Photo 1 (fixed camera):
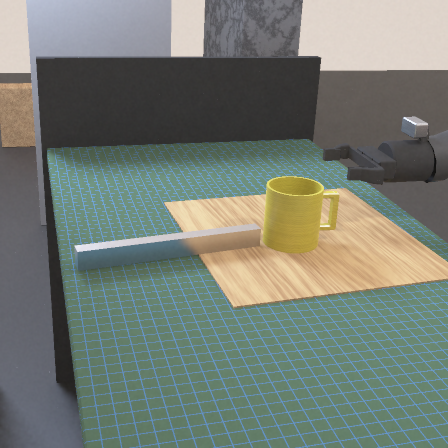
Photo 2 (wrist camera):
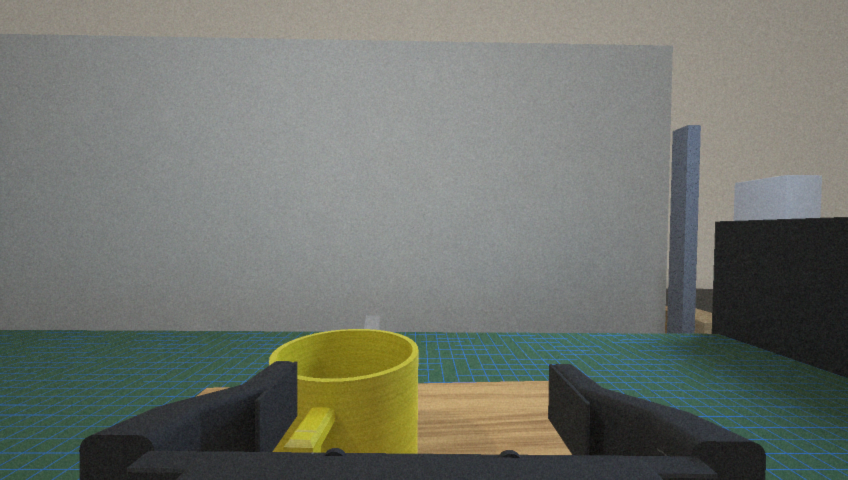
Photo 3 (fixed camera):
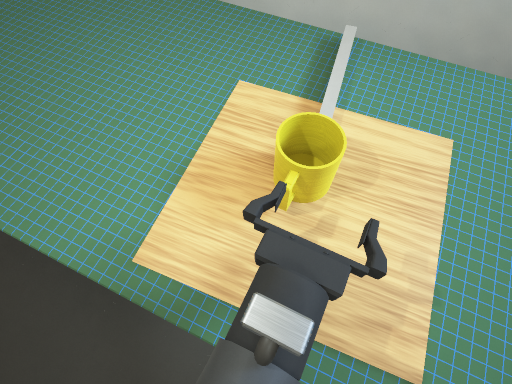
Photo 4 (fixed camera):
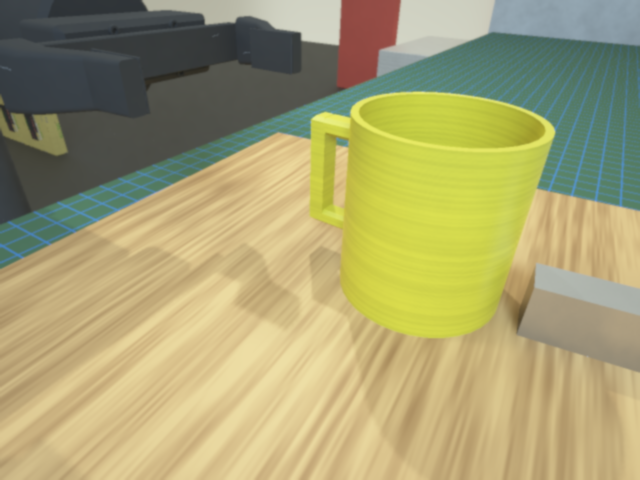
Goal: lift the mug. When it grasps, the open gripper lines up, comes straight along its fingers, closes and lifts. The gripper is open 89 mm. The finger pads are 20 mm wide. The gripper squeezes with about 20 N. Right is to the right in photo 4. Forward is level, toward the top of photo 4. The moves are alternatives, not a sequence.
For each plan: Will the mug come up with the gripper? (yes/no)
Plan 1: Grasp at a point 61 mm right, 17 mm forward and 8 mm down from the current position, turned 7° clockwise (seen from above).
no
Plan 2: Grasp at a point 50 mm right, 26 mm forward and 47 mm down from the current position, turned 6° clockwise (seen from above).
yes
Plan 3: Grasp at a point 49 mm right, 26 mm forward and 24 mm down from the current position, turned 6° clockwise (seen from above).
yes
